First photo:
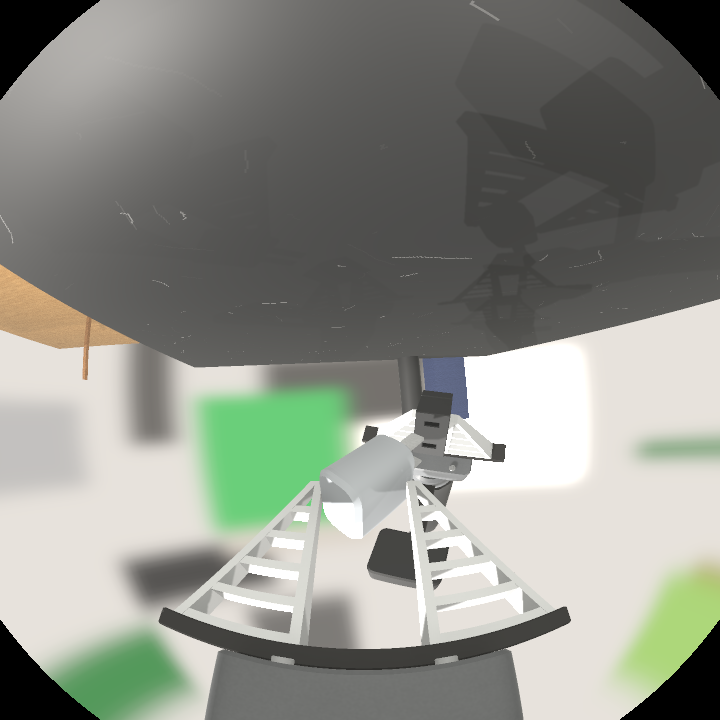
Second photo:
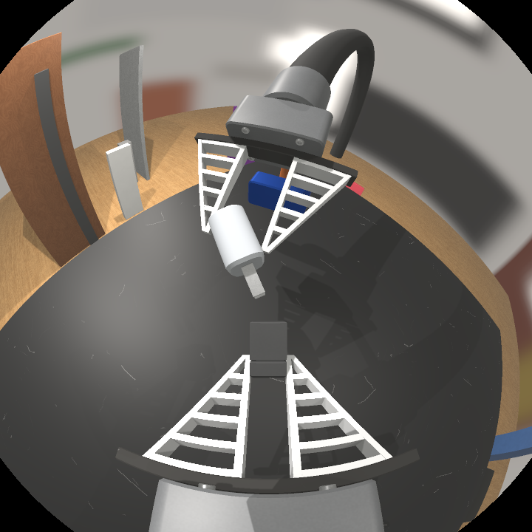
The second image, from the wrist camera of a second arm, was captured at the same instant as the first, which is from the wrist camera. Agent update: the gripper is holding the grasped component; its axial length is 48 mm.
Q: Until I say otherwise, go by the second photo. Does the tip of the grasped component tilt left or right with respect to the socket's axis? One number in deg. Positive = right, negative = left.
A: 24

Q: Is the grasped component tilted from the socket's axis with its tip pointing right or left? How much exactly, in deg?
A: 24° right

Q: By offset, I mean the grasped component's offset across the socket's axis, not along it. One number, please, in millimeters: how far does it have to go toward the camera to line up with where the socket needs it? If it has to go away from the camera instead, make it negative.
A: +1.3 mm

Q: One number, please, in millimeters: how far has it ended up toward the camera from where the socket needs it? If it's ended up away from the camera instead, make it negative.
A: -1.3 mm

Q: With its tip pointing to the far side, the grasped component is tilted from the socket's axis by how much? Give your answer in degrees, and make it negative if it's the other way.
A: 1
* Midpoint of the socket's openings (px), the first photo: (430, 435)
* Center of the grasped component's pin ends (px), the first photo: (417, 447)
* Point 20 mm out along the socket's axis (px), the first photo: (424, 460)
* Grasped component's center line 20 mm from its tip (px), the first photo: (389, 470)
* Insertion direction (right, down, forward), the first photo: [0.35, -0.30, 0.89]
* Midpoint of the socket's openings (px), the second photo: (268, 321)
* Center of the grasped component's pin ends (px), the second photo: (260, 296)
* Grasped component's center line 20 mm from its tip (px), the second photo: (245, 261)
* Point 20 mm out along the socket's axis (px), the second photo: (268, 282)
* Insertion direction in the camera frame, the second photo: [0.00, 0.97, -0.24]
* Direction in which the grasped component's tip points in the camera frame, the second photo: [0.40, 0.89, -0.21]
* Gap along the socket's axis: 13.1 mm
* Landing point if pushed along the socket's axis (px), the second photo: (259, 321)
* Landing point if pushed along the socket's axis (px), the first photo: (421, 432)
